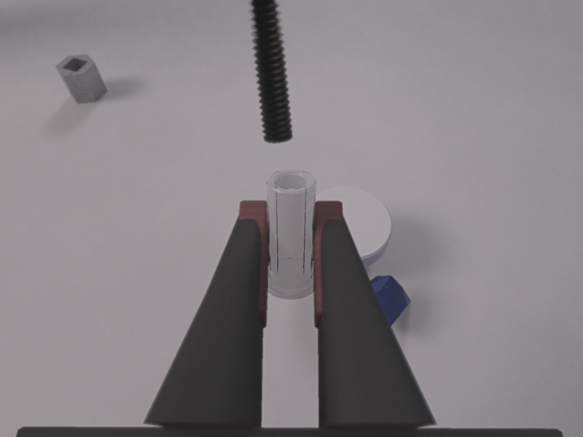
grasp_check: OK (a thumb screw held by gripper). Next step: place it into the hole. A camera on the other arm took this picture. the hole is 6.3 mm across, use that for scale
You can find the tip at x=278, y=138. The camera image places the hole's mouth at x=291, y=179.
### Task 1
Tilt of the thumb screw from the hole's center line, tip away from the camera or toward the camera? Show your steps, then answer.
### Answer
Tip at x=278, y=138
20 mm back along its center line: x=266, y=27
If it were straight, that would be at x=276, y=27
The difference has a component of 1.9 px away from the camera
At about 0.97 px/mm, that's 1.9 / 0.97 = 2.0 mm
Its tail end leans asin(2.0 / 20) = 6° that way, so its tip points toward the camera
=> toward

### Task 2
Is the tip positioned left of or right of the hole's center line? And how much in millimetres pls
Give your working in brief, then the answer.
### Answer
Tip at x=278, y=138, hole at x=291, y=179
Gap along the axis ≈ 7.9 mm
Pushed straight in, it lands at x=278, y=174
Its miss has a component of 12.3 px left
Scale that way ≈ 4.88 px/mm
Offset = 12.3 / 4.88 = 2.5 mm
=> 2.5 mm left

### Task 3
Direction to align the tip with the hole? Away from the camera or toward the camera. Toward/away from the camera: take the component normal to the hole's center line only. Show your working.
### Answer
Tip at x=278, y=138, hole at x=291, y=179
Gap along the axis ≈ 7.9 mm
Pushed straight in, it lands at x=278, y=174
Its miss has a component of 5.1 px away from the camera
Scale that way ≈ 2.29 px/mm
Offset = 5.1 / 2.29 = 2.2 mm
=> toward

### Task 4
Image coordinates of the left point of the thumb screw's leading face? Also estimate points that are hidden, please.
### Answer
x=263, y=140

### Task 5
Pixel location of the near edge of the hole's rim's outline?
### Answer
x=291, y=187

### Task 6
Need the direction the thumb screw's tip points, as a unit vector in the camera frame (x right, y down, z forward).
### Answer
[0.09, 0.88, 0.47]

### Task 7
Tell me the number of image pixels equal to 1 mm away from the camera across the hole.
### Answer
2.3

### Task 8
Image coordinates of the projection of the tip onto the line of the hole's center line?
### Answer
x=291, y=143

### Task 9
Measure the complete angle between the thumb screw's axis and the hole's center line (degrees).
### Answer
8
